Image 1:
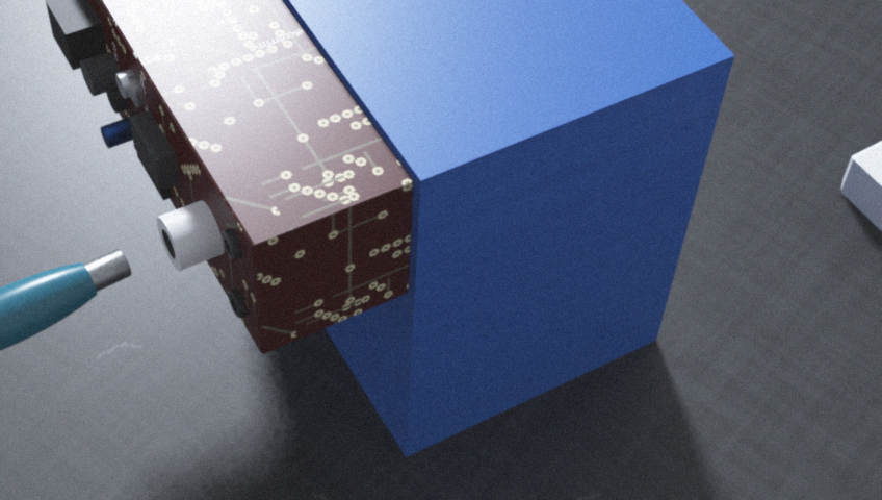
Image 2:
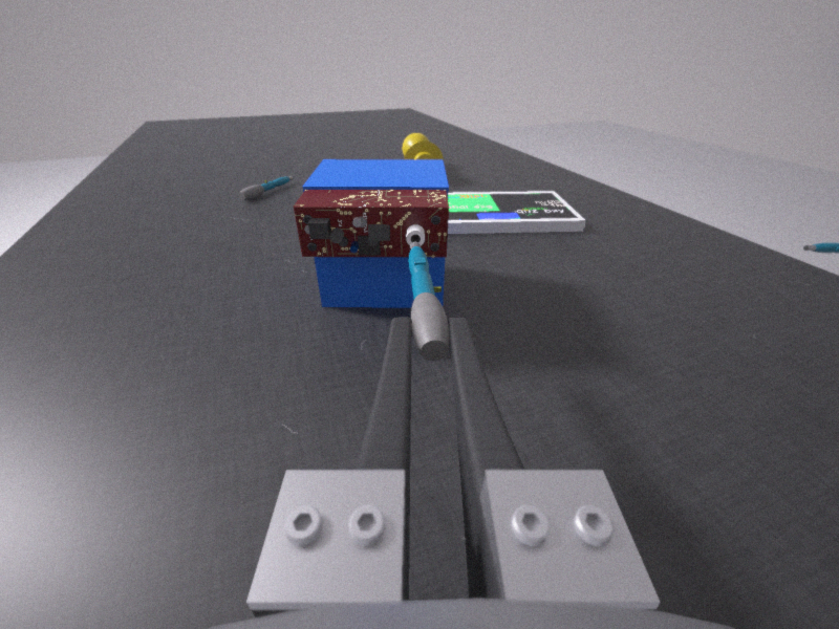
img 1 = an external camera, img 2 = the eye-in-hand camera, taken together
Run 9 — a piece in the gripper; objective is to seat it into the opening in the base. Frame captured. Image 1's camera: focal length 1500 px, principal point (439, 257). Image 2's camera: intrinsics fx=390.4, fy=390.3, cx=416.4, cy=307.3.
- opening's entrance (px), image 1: (168, 244)
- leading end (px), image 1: (124, 262)
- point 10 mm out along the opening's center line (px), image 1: (97, 271)
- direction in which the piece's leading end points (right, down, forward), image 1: [0.83, -0.42, 0.38]
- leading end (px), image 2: (415, 246)
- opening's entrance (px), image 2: (415, 239)
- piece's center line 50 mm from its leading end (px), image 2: (428, 317)
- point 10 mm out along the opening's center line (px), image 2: (415, 249)
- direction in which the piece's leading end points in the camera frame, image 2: [-0.08, -0.56, 0.82]
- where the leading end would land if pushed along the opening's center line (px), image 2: (415, 239)
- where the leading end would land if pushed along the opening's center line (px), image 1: (168, 245)
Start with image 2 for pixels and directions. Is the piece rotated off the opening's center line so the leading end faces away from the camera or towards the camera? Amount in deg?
0 degrees
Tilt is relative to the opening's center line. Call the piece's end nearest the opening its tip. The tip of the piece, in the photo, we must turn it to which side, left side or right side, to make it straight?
right
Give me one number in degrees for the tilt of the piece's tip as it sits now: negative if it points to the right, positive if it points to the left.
+5°
